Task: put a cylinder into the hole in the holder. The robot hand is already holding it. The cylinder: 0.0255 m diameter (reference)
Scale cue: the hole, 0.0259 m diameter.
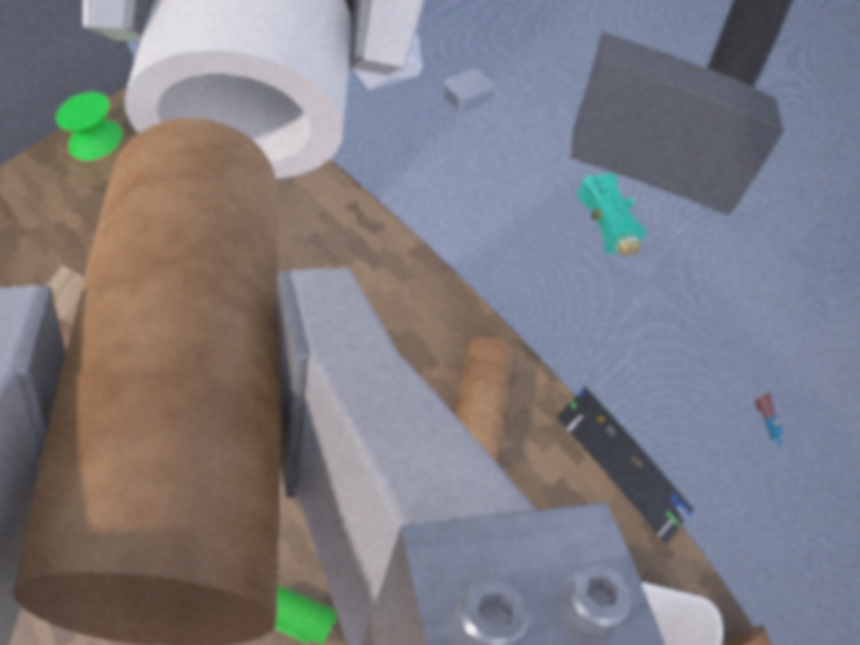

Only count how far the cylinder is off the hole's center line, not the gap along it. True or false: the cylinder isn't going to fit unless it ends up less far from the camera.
False
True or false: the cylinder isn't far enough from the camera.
True
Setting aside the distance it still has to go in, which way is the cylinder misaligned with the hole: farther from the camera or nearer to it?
Nearer
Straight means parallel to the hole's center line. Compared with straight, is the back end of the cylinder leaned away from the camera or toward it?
Toward the camera
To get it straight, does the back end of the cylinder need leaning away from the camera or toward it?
Away from the camera
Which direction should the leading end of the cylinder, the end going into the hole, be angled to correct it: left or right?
right
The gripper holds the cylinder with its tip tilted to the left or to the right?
The tip is tilted to the left.
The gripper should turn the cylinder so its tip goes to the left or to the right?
So the tip goes to the right.
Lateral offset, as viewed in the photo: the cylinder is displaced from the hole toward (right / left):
Left
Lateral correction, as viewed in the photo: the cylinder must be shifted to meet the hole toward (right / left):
Right
